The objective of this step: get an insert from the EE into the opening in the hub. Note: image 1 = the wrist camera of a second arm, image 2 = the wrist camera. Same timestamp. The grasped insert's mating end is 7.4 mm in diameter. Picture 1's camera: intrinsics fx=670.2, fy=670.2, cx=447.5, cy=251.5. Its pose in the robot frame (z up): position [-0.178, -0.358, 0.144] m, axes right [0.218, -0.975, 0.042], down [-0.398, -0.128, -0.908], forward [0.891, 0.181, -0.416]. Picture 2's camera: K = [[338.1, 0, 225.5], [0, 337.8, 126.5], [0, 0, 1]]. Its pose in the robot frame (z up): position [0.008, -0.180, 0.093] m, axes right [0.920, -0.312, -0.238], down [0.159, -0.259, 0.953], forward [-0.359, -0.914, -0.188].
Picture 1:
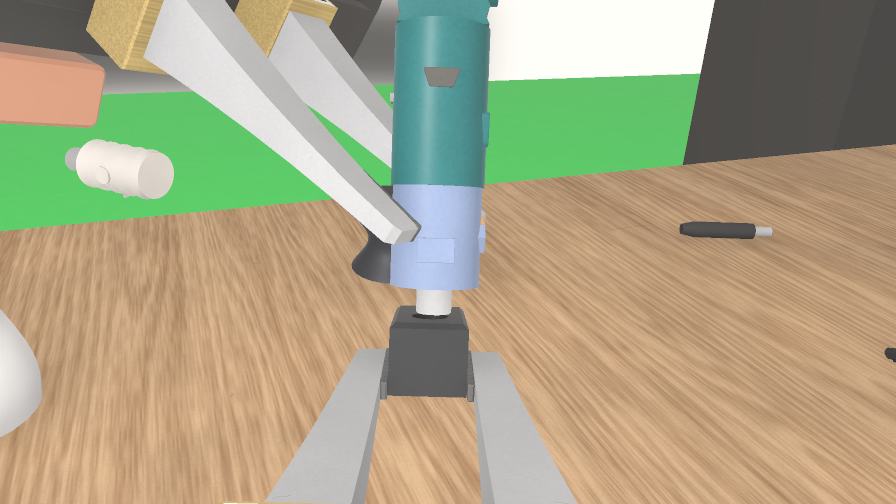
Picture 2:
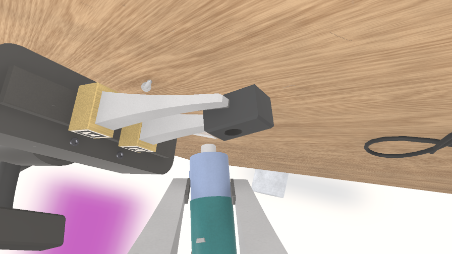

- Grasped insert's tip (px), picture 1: (433, 312)
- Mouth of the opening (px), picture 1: (430, 316)
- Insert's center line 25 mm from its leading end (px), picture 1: (437, 193)
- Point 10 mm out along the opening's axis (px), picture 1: (431, 273)
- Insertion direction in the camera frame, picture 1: [-0.03, 1.00, 0.06]
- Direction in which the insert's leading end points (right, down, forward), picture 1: [-0.03, 1.00, 0.06]
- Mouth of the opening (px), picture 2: (233, 132)
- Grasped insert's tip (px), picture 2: (208, 146)
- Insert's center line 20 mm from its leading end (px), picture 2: (210, 186)
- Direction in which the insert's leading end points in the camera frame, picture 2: [-0.07, -0.92, 0.38]
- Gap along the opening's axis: 3 mm
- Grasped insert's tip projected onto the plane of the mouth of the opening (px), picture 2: (207, 140)
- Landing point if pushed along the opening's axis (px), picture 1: (433, 327)
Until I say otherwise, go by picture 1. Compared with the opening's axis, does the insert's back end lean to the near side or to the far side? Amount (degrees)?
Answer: 0 degrees
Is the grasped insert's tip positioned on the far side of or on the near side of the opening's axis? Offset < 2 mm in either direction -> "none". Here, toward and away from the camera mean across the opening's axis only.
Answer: Near side
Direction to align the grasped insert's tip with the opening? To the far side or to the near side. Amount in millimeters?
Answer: 15 mm to the far side
